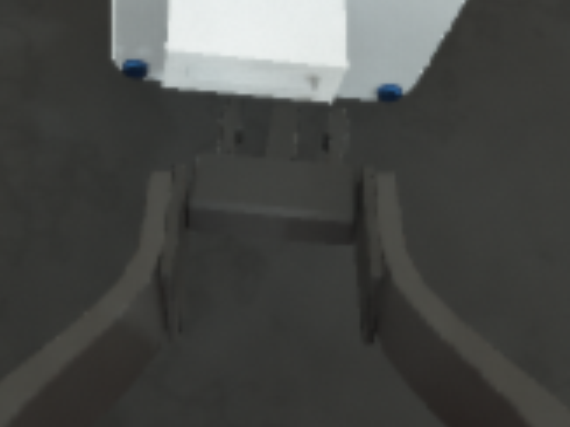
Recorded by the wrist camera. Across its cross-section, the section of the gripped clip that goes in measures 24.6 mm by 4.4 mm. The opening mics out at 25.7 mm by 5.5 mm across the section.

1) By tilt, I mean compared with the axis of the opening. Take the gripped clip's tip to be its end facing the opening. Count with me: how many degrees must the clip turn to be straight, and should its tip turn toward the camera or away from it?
24 degrees, toward the camera.
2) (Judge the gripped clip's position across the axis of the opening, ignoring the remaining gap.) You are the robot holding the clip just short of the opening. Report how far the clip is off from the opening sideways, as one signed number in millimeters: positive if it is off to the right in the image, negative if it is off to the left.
+7 mm
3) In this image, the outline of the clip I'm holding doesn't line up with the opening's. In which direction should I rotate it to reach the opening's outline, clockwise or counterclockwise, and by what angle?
Clockwise, 9°.
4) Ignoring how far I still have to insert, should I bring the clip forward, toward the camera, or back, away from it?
I should bring it forward.
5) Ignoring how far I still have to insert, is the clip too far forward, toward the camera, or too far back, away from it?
It's too far back.
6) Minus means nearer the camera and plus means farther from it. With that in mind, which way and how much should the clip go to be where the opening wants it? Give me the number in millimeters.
-5 mm
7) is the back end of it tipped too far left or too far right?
left
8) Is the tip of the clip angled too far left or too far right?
Too far right
